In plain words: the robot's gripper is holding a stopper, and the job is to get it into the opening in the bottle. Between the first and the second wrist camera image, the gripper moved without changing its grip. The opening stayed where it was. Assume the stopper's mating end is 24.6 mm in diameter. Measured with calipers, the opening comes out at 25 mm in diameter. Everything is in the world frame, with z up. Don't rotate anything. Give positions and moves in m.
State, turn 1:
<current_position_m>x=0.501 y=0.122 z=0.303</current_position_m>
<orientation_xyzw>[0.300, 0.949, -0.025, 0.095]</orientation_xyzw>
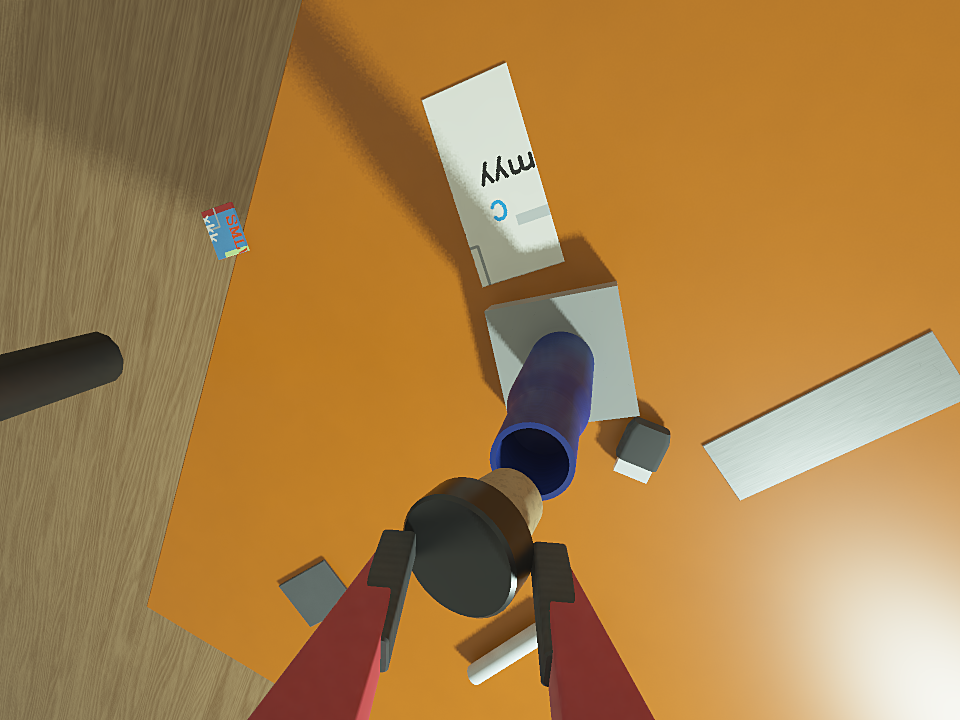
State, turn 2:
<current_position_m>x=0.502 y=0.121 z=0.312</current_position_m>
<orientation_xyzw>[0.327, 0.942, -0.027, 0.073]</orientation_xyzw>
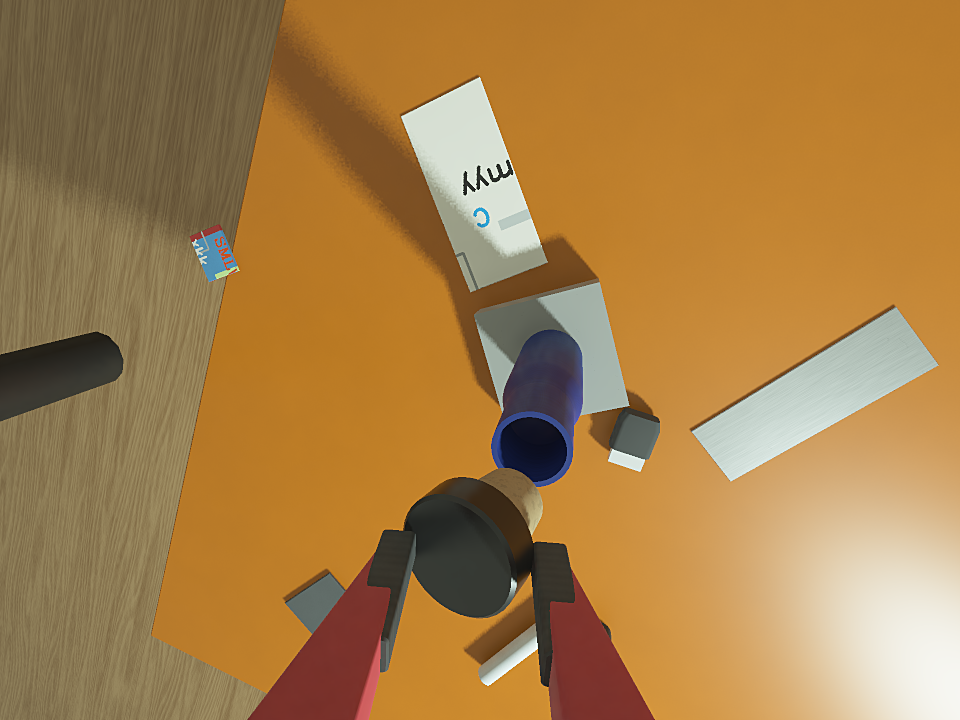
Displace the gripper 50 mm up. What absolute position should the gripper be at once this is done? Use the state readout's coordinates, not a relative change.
x=0.502 y=0.121 z=0.362
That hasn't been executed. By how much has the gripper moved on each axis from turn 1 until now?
x=0.001 y=-0.001 z=0.009
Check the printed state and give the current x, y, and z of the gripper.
x=0.502 y=0.121 z=0.312
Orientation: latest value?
[0.327, 0.942, -0.027, 0.073]
